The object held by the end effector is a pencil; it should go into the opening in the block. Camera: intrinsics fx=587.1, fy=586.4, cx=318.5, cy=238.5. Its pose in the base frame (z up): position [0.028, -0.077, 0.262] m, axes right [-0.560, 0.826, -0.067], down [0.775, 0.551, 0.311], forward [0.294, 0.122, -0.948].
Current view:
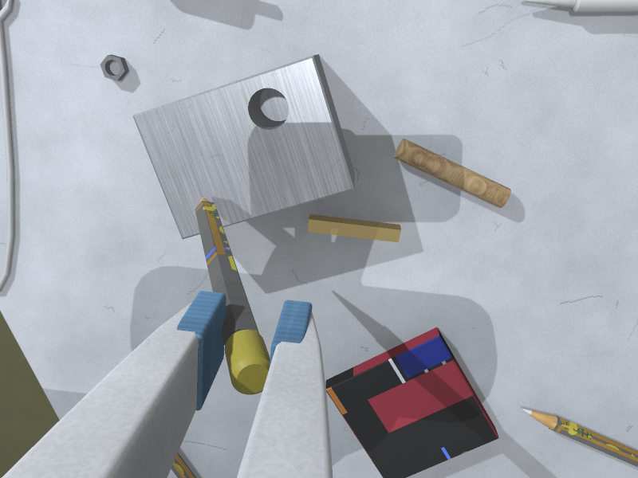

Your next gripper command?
Swing the pencil's back end 19° left, pivoting on its leading end. Shift the pencil 23.7 mm right and 32.1 mm up in the image. Then push it straight in.
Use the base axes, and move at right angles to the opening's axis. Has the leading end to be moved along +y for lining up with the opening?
Yes
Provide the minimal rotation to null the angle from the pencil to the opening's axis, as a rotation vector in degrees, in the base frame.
[16, 9, 0]
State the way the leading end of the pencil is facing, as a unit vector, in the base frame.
[0.16, -0.28, -0.95]
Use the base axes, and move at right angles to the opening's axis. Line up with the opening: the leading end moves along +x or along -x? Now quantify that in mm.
39.9 mm -x
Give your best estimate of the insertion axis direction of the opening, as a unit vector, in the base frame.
[0.00, 0.00, -1.00]
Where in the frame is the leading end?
(202, 198)
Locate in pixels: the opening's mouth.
(268, 109)
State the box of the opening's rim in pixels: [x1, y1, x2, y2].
[248, 88, 288, 129]
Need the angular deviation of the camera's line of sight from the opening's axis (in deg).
10
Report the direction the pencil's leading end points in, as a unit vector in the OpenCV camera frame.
[-0.25, -0.33, 0.91]
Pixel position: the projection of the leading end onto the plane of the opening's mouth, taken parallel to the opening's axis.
(212, 189)
